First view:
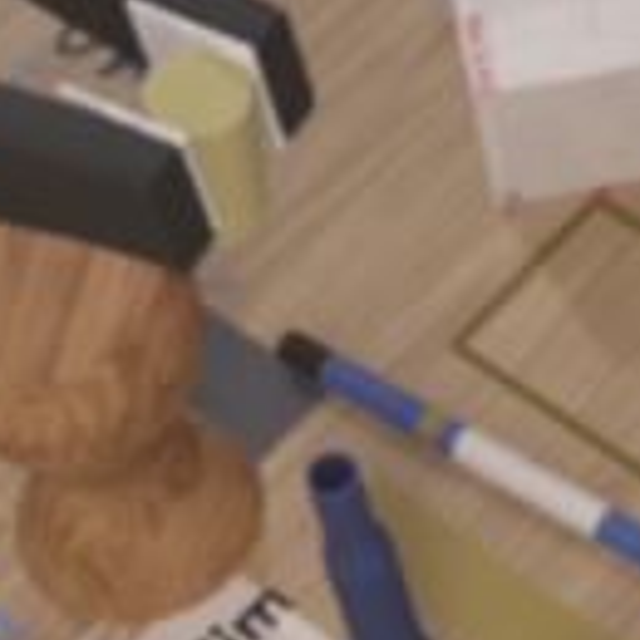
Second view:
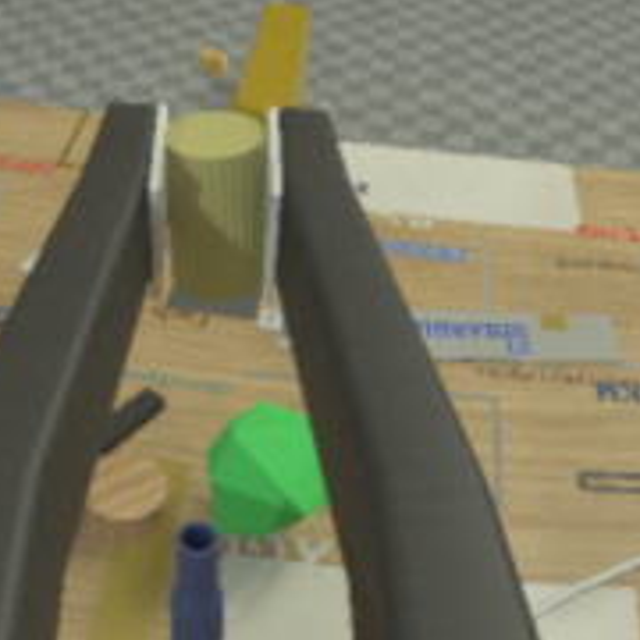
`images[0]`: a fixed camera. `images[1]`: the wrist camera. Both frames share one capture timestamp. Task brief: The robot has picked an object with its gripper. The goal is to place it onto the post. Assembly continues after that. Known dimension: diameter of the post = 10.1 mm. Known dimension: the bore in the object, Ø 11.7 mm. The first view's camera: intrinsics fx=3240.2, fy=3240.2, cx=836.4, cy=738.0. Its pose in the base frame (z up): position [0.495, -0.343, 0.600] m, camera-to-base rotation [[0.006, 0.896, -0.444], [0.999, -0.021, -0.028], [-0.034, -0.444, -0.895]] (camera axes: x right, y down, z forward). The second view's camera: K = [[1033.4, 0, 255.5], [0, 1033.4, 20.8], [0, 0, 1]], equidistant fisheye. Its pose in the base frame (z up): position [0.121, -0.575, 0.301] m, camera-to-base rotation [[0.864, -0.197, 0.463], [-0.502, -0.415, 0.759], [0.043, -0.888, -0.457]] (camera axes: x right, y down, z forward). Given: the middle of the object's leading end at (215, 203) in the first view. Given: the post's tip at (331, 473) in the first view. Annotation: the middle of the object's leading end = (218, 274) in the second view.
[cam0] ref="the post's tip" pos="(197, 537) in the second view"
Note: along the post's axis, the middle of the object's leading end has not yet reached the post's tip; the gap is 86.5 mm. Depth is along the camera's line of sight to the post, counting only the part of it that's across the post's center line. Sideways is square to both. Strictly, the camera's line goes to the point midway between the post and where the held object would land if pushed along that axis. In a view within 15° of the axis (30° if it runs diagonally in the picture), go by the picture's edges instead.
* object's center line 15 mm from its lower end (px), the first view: (206, 146)
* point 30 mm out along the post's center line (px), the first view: (301, 384)
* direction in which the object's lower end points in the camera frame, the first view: [-0.07, 0.44, 0.89]
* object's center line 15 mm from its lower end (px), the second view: (216, 203)
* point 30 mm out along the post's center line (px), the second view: (198, 461)
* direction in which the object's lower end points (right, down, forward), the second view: [0.01, 0.93, 0.37]
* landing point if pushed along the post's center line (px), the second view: (211, 544)
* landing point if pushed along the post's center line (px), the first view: (312, 483)
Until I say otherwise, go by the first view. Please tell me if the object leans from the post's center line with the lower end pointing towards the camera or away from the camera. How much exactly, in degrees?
2.2° away
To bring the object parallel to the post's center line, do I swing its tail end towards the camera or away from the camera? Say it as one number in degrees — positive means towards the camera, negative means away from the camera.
-2.2
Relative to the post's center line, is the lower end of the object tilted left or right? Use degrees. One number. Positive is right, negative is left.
-5.9
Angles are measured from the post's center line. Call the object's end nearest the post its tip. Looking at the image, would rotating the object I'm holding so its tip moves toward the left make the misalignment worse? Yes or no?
Yes
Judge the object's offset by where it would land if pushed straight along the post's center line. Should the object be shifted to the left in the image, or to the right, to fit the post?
It should be shifted to the right.
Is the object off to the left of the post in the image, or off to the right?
It's off to the left.
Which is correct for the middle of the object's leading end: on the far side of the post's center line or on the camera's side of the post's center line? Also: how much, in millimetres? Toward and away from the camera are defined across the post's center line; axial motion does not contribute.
0.7 mm to the camera's side
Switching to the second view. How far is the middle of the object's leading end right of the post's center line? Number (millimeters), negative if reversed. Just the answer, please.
+3.3
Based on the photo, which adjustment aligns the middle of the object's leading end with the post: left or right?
left
